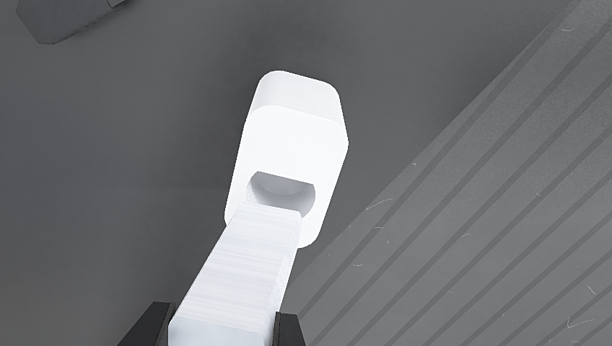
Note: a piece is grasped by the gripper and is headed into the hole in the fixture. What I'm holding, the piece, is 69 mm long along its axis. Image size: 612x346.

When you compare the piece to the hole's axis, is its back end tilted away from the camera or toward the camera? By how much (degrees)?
toward, 1°
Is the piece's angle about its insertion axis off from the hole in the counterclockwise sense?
Yes.
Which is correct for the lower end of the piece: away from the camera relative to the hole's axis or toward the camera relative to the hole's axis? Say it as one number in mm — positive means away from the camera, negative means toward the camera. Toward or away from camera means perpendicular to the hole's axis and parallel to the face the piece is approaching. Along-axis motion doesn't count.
7.4
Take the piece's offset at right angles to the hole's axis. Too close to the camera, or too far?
Too far.
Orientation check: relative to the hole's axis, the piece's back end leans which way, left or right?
left
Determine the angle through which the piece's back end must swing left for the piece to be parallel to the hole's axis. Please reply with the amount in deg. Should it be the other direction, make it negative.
-9
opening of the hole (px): (280, 195)
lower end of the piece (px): (268, 223)
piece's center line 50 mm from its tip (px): (234, 302)
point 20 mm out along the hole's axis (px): (278, 219)
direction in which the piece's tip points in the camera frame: [0.15, -0.41, 0.90]
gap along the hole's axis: 12.0 mm
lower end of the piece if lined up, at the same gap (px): (279, 209)
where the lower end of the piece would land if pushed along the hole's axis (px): (270, 208)
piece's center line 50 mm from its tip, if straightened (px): (257, 308)
